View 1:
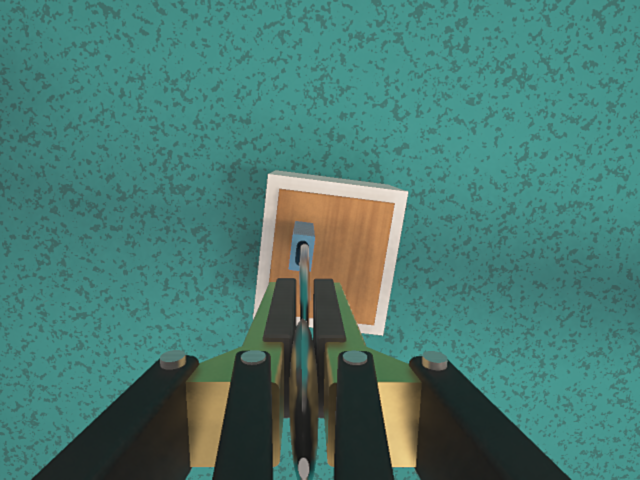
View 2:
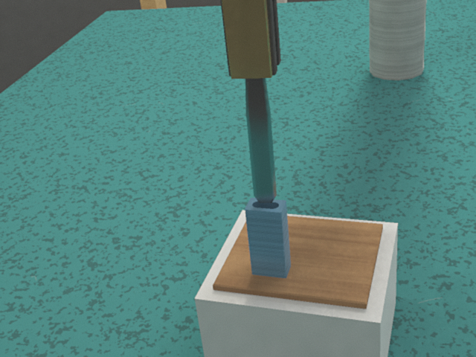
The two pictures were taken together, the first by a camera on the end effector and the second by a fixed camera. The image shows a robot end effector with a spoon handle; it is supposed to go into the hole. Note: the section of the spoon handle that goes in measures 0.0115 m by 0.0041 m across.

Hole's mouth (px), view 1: (301, 253)
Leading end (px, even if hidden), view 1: (304, 253)
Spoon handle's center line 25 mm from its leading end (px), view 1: (304, 267)
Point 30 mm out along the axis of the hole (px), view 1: (301, 270)
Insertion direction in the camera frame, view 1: [-0.01, -0.20, 0.98]
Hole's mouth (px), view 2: (265, 204)
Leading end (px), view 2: (265, 201)
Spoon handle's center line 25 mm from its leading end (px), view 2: (262, 157)
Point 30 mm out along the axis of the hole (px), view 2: (260, 151)
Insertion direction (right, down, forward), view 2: [0.10, 0.87, 0.49]
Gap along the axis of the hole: 0.8 mm
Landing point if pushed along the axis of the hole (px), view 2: (265, 203)
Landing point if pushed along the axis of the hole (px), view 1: (304, 253)
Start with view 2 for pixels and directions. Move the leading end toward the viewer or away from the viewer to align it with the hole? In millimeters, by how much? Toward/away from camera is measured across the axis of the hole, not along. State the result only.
Toward, 1.6 mm
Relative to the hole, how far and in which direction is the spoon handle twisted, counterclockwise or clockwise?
It's twisted 9° counterclockwise.
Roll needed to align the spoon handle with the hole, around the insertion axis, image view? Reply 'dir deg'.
cw 9
